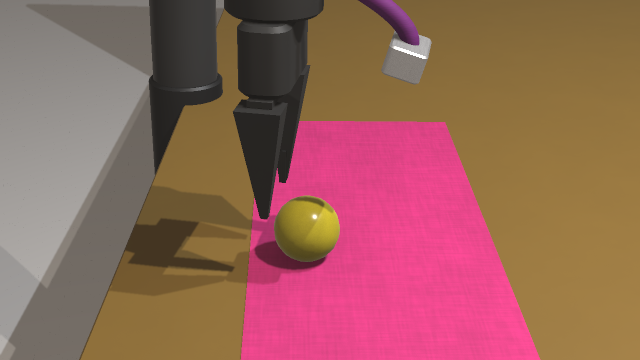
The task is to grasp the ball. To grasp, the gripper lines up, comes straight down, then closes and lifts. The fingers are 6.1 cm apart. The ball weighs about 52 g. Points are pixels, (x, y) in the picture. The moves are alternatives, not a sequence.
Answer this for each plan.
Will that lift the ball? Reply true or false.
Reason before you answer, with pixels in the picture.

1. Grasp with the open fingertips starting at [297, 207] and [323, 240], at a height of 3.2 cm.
Way in: clear.
The fingers overlap it by 2.3 cm from their tips.
Width at the pads: 5.3 cm
Once gripped, the pads press on it about 10° from head-on.
Weight: about 52 g
Center of mass: [306, 228], 0.3 cm horizontally from the middle of where it's gripped
The pads can hold that.
Answer: true

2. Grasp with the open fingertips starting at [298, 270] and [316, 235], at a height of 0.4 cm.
Way in: clear.
The fingers overlap it by 5.1 cm from their tips.
Width at the pads: 5.4 cm
Once gripped, the pads press on it head-on.
Weight: about 52 g
Center of mass: [306, 228], 0.1 cm horizontally from the middle of where it's gripped
The pads can hold that.
Answer: true

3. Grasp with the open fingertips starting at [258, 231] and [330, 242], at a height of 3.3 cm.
Way in: clear.
The fingers overlap it by 1.0 cm from their tips.
They only catch its edge, so the first finger pushes it aside.
Answer: false

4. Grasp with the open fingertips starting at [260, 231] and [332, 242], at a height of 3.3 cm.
Way in: clear.
The fingers overlap it by 0.7 cm from their tips.
They meet a corner or a slope.
That's too steep for friction to hold.
Answer: false

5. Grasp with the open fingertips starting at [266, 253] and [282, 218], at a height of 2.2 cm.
Way in: clear.
The fingers overlap it by 2.0 cm from their tips.
They only catch its edge, so the first finger pushes it aside.
Answer: false

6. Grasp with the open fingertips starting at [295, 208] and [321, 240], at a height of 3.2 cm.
Way in: clear.
The fingers overlap it by 2.3 cm from their tips.
Width at the pads: 5.3 cm
Once gripped, the pads press on it about 10° from head-on.
Weight: about 52 g
Center of mass: [306, 228], 0.1 cm horizontally from the middle of where it's gripped
The pads can hold that.
Answer: true
